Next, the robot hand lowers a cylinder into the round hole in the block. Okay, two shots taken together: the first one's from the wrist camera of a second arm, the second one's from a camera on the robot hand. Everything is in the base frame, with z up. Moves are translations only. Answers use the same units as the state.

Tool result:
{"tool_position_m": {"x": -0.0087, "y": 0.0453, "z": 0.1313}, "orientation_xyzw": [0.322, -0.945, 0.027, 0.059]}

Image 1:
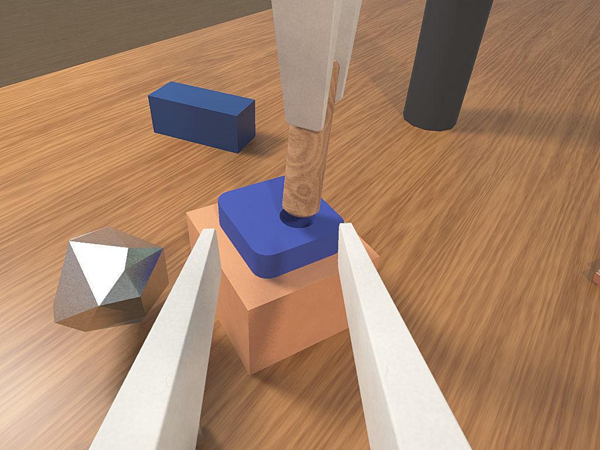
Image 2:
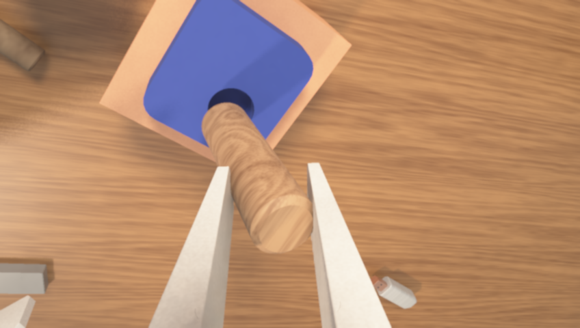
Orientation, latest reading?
[0.322, -0.945, 0.027, 0.059]
